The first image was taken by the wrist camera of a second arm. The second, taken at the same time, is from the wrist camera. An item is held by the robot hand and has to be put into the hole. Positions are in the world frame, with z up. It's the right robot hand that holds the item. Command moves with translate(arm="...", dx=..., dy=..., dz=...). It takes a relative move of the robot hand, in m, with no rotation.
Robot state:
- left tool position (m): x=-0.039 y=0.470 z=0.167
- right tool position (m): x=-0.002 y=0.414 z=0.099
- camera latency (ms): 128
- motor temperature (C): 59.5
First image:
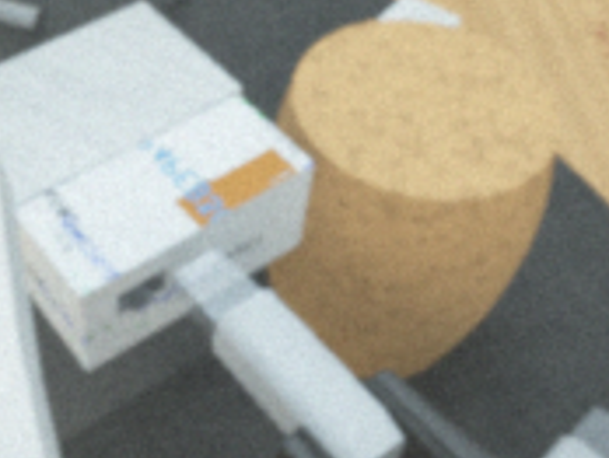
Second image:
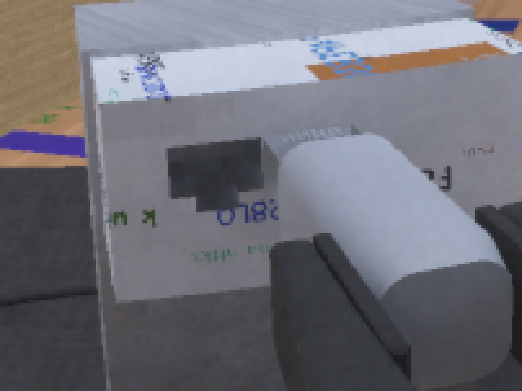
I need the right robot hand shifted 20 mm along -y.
translate(arm="right", dx=0.000, dy=-0.020, dz=0.000)

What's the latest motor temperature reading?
59.5 C
